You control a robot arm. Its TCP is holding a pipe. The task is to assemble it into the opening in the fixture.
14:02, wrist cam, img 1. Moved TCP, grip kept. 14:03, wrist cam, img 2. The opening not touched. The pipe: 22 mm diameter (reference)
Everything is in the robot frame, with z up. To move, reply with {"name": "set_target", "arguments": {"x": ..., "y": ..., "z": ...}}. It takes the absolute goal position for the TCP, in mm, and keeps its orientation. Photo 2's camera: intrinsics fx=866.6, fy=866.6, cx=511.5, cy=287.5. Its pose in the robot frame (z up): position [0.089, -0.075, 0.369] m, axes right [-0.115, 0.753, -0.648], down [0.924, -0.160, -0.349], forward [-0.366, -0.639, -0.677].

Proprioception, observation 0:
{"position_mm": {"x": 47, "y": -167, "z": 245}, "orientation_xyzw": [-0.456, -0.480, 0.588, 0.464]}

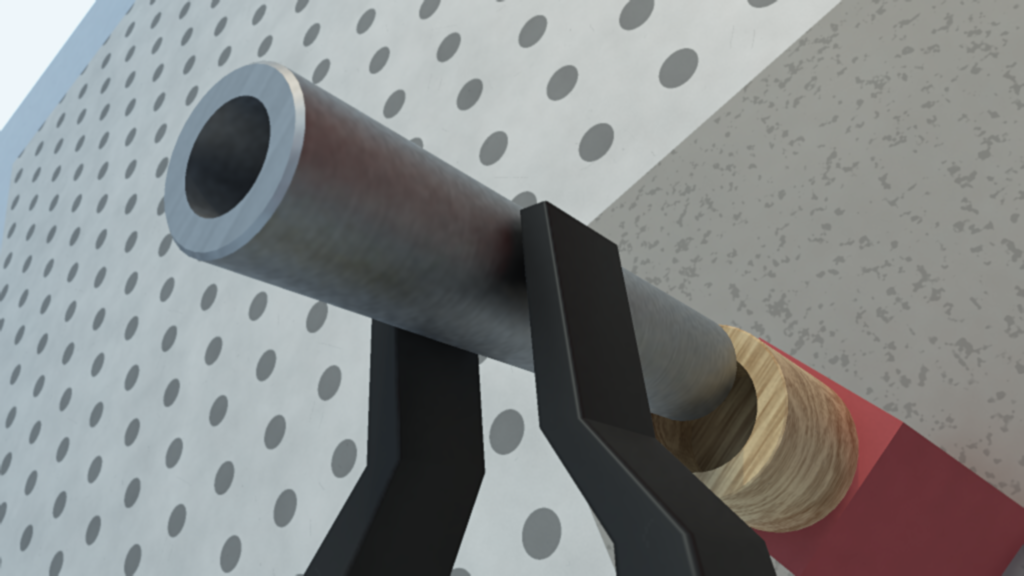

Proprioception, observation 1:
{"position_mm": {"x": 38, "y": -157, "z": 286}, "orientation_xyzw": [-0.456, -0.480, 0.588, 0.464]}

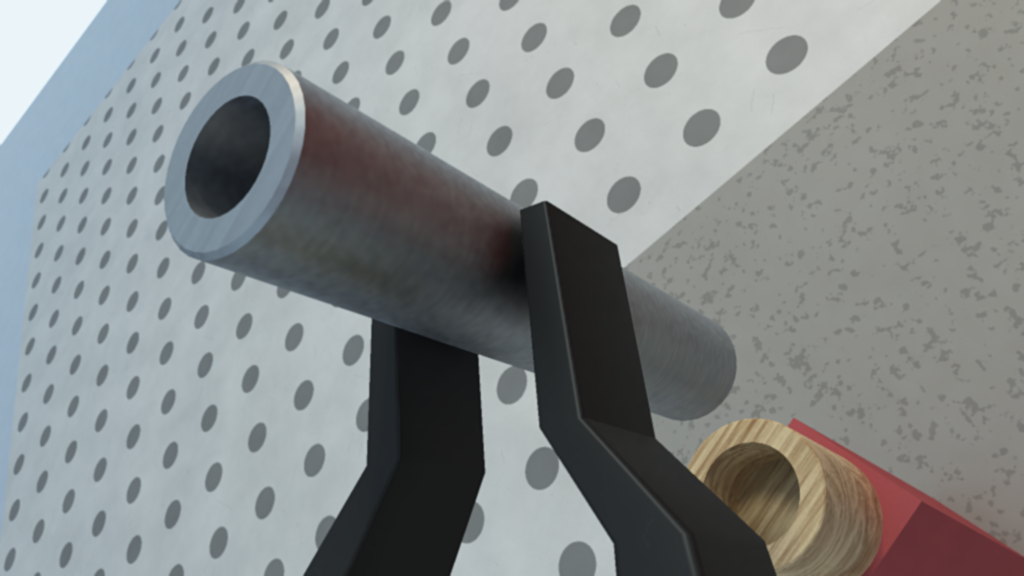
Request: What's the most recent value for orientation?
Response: [-0.456, -0.480, 0.588, 0.464]
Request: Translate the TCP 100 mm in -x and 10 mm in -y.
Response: {"name": "set_target", "arguments": {"x": -62, "y": -167, "z": 286}}
